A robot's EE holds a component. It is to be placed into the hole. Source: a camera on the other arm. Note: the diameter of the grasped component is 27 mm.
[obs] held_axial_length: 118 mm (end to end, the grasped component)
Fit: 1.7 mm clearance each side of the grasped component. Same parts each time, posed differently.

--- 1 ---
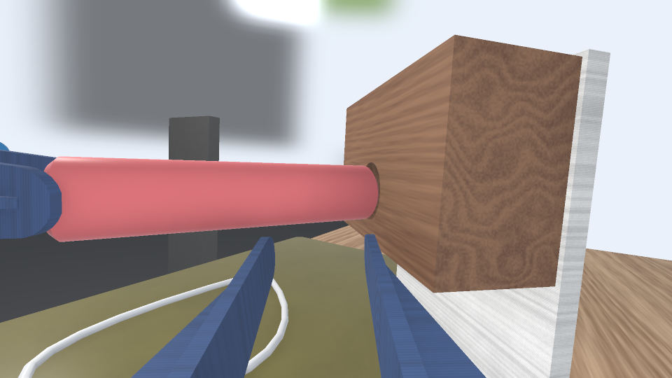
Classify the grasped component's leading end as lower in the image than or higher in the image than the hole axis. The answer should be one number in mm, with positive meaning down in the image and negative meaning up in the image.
0.7

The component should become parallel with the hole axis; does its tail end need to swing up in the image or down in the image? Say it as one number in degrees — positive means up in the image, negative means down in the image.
3

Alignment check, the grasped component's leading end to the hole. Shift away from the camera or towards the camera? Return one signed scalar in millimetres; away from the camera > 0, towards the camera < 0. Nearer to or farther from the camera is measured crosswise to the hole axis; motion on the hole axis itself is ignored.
5.0

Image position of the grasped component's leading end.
[364, 192]

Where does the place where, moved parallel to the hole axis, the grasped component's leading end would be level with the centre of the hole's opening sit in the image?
[372, 192]

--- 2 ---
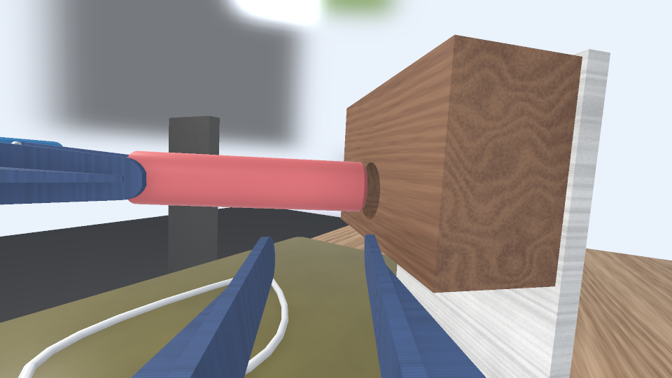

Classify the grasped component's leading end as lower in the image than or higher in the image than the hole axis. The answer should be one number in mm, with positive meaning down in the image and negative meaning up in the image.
-2.0

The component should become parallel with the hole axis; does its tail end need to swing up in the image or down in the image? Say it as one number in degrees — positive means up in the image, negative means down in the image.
0

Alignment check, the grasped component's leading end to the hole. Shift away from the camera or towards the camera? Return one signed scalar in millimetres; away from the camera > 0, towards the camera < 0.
-6.0

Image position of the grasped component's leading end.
[363, 187]

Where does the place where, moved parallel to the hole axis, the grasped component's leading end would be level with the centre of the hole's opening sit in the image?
[365, 187]

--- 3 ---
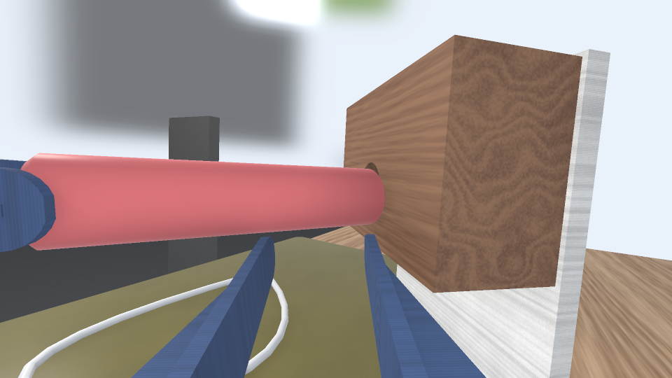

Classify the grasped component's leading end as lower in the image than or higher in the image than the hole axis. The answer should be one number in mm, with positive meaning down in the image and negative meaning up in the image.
2.8

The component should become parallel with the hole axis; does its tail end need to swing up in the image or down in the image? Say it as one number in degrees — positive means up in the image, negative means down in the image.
2

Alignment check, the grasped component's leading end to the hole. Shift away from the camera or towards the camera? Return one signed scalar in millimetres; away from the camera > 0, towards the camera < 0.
11.4

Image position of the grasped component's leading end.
[369, 196]

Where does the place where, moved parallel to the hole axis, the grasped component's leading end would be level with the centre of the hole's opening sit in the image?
[377, 196]

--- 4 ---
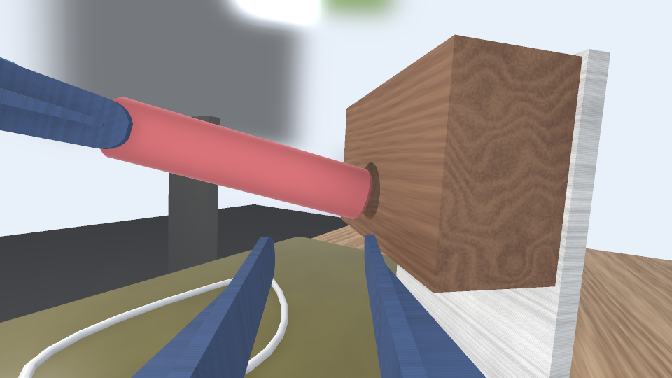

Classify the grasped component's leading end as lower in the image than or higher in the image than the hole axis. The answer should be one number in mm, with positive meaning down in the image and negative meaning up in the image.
2.2

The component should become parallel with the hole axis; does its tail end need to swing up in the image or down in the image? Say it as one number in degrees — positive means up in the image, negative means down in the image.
-13

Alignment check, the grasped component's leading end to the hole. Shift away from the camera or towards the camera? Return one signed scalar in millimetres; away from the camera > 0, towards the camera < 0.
-0.1

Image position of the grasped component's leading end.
[362, 195]

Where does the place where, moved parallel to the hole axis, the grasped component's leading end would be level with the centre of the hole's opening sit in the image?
[369, 195]

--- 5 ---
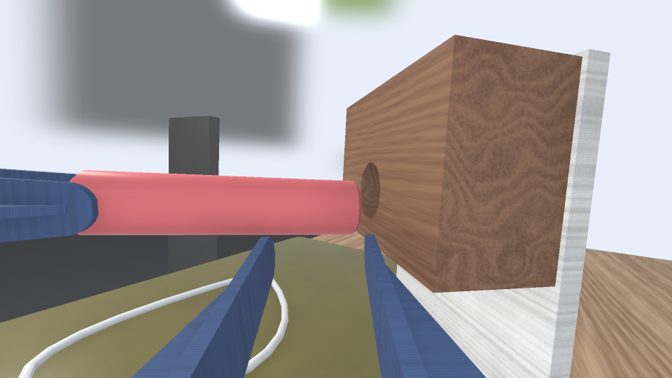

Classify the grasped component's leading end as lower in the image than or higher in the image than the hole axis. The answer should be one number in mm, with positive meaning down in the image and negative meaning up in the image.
8.8

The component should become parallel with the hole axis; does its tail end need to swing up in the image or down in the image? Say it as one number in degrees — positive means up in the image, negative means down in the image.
0

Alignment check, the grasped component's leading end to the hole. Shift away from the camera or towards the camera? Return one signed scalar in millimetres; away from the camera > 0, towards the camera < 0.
5.0

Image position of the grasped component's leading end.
[354, 207]

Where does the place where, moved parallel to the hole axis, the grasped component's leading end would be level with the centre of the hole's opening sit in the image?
[372, 208]

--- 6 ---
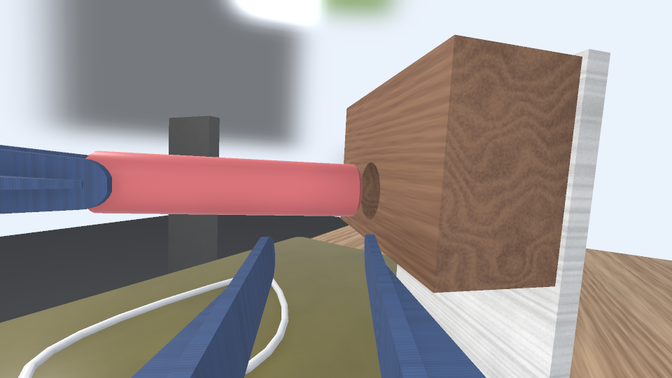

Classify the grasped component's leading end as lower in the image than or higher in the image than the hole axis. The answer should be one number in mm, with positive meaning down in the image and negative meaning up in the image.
0.0

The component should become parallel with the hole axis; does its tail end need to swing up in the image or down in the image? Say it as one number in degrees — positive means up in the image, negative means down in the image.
0

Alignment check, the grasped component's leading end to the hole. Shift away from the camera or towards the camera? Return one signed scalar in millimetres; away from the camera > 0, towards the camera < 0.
0.0

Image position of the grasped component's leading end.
[355, 190]

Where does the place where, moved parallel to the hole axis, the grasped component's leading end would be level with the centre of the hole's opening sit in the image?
[369, 191]

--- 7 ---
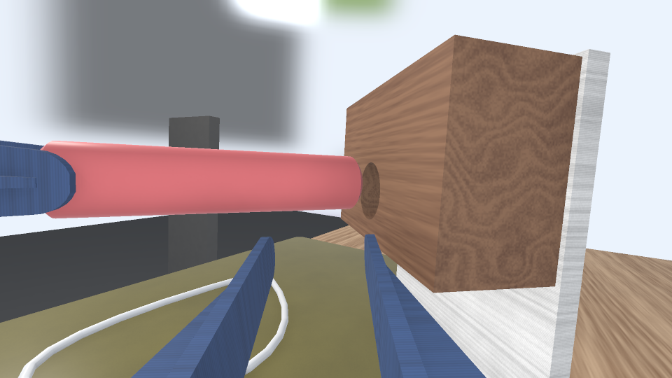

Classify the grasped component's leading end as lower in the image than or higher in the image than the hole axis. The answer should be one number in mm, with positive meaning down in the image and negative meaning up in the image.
-4.0

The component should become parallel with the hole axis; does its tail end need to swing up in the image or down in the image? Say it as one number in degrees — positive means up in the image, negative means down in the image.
2

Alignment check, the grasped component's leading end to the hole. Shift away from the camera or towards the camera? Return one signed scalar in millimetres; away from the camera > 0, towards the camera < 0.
1.5

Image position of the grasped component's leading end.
[351, 182]

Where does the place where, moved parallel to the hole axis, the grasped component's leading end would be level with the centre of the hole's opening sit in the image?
[370, 183]
